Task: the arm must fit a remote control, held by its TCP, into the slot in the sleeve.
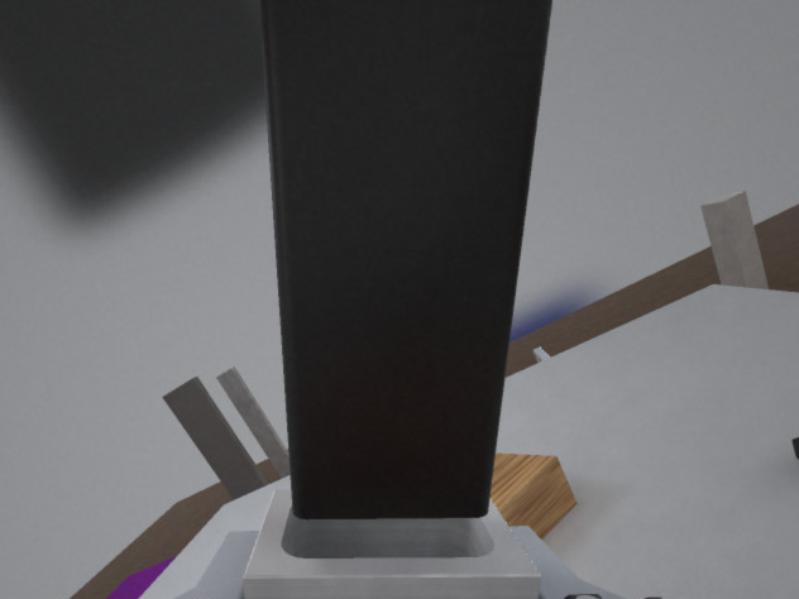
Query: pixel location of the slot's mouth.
[384, 524]
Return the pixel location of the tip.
[387, 496]
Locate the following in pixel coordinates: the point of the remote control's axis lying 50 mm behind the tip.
[394, 207]
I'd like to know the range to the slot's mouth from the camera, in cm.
9.1 cm
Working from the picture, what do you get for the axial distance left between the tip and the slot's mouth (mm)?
7.7 mm
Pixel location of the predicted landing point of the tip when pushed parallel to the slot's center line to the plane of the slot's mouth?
[386, 530]
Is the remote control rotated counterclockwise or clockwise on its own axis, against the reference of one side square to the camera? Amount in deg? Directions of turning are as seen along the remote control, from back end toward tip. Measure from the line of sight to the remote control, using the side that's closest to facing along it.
Counterclockwise, 6 deg
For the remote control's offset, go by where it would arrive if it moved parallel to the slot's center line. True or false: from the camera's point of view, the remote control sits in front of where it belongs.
True
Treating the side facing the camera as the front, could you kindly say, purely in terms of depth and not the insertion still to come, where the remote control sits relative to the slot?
In front of it
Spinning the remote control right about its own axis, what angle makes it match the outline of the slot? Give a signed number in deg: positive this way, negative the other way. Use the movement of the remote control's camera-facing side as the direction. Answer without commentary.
0
